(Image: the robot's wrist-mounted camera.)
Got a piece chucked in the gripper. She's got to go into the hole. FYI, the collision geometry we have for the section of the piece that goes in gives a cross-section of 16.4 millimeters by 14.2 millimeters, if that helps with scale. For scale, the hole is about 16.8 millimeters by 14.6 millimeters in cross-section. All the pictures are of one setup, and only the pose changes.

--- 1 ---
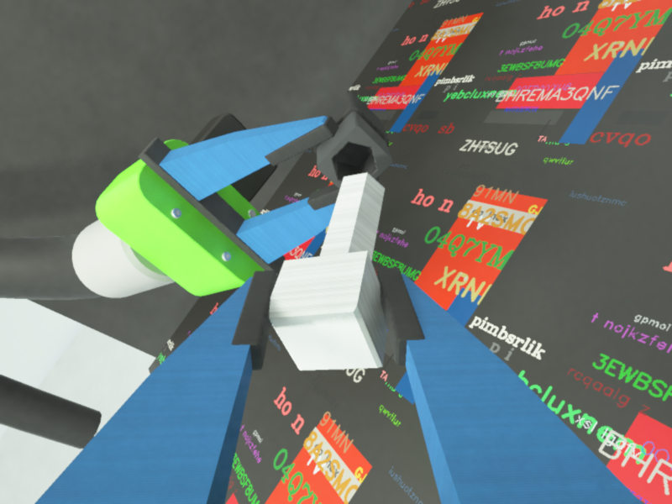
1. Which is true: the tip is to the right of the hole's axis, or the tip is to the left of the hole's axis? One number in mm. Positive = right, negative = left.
0.7

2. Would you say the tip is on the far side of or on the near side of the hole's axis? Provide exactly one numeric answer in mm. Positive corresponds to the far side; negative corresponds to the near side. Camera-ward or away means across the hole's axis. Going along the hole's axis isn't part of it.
4.5

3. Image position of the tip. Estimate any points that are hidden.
[361, 190]

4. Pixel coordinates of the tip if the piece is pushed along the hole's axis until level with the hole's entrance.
[358, 175]

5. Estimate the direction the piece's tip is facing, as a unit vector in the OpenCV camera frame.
[0.18, -0.67, 0.72]

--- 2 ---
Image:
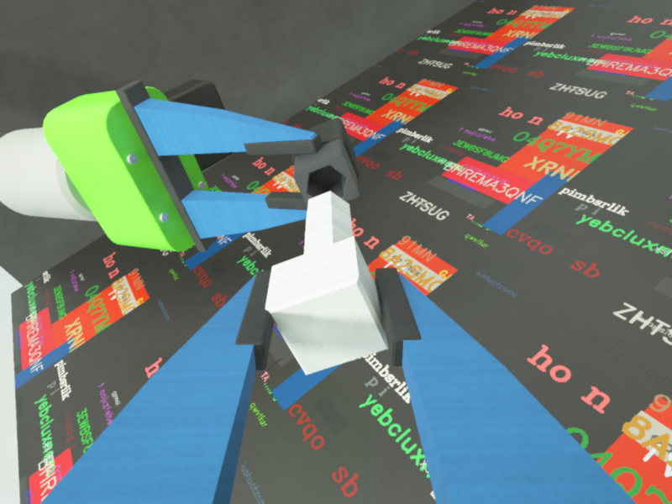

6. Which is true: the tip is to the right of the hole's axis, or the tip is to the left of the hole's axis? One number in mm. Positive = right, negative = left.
0.0

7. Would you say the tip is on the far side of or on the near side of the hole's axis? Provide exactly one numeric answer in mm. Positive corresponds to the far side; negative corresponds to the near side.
0.1

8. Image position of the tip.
[327, 211]

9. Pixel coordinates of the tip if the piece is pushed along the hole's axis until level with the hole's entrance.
[326, 185]

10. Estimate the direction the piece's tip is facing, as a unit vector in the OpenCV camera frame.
[-0.03, -0.51, 0.86]

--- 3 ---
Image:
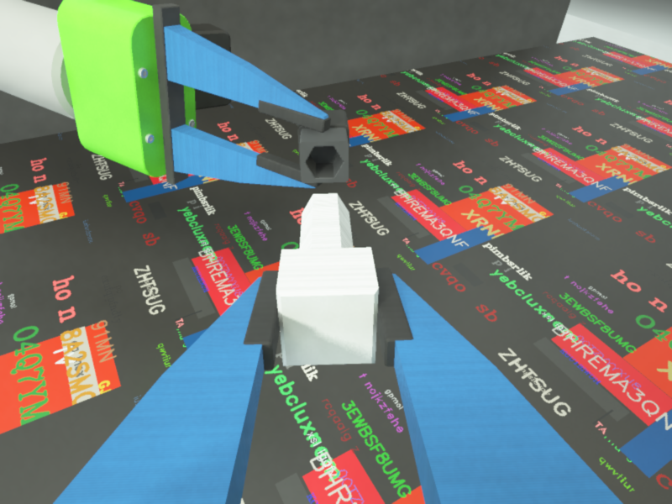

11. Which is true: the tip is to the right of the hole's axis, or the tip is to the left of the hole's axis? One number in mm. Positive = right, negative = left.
0.0

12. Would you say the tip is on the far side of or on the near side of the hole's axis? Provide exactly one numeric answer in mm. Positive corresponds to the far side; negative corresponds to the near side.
0.0

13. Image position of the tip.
[325, 211]

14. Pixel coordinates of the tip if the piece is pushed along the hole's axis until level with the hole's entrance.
[324, 162]

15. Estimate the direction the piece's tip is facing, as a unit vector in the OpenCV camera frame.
[-0.03, -0.51, 0.86]

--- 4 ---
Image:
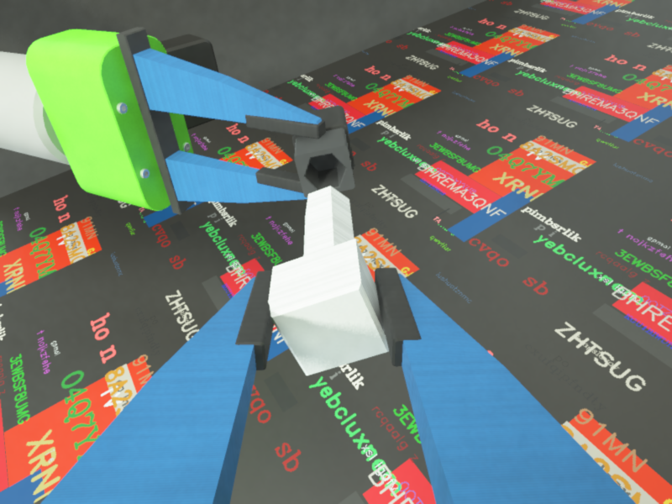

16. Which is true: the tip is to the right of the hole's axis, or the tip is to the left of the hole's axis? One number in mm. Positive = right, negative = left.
0.0

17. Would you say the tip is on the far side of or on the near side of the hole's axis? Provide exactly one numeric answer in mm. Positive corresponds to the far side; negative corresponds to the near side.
-0.1

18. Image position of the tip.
[327, 205]

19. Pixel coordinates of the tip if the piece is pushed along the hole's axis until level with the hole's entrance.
[325, 172]

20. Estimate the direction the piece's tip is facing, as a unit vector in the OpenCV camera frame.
[-0.03, -0.56, 0.83]

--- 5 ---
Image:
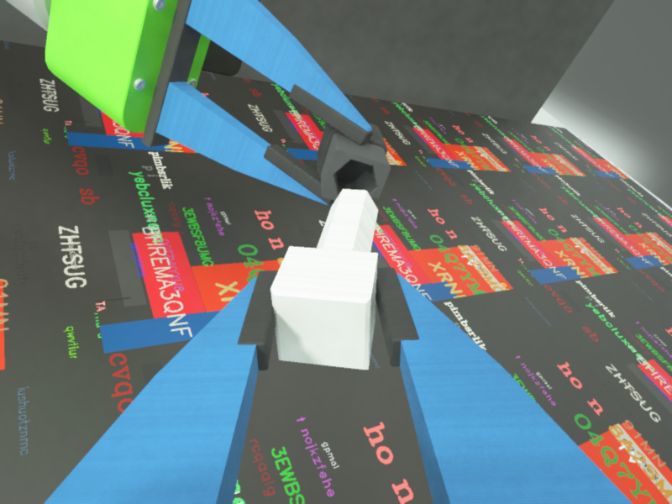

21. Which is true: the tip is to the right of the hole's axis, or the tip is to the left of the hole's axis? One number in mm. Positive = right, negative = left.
-1.8

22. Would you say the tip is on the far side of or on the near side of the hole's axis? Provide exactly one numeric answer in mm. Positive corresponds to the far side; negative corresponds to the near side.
4.5

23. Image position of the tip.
[354, 207]

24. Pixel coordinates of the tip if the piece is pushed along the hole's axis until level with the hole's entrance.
[352, 193]

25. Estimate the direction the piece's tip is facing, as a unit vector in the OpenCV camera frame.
[0.16, -0.54, 0.82]
